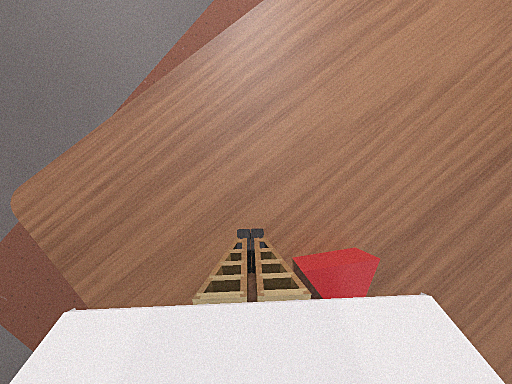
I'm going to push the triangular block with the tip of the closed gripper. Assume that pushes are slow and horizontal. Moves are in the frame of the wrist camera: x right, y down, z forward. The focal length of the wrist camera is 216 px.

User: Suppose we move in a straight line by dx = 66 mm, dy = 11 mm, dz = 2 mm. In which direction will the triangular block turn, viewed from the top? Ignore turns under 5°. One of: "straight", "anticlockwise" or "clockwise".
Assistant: clockwise

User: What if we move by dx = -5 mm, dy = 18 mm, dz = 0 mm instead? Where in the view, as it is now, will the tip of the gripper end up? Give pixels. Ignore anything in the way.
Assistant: (242, 267)

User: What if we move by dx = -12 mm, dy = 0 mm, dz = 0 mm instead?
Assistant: (232, 240)

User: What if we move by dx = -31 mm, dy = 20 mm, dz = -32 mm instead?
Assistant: (188, 292)

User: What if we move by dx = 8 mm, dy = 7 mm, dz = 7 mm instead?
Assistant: (262, 248)

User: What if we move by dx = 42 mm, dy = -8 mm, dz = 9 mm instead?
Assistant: (310, 226)
